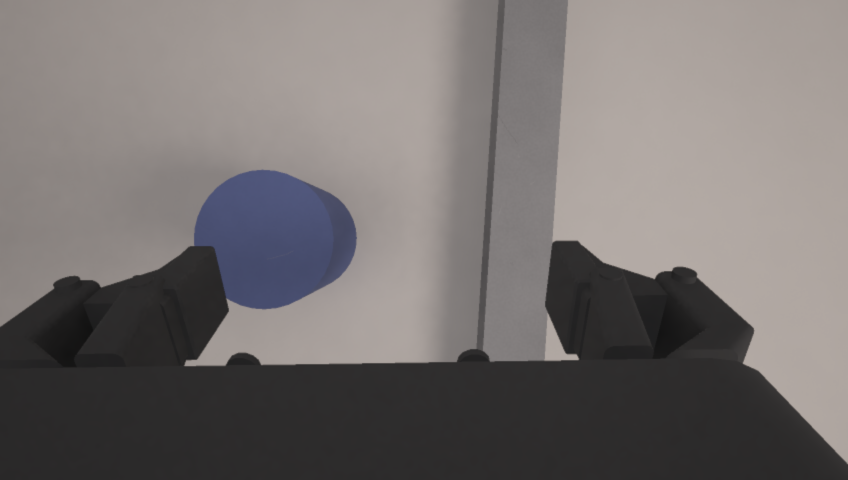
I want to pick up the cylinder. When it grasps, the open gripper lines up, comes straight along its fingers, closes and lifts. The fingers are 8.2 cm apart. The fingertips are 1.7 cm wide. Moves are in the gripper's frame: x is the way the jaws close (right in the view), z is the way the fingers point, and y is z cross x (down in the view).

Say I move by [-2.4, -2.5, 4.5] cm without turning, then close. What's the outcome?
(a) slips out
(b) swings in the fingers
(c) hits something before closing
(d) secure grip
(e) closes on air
a
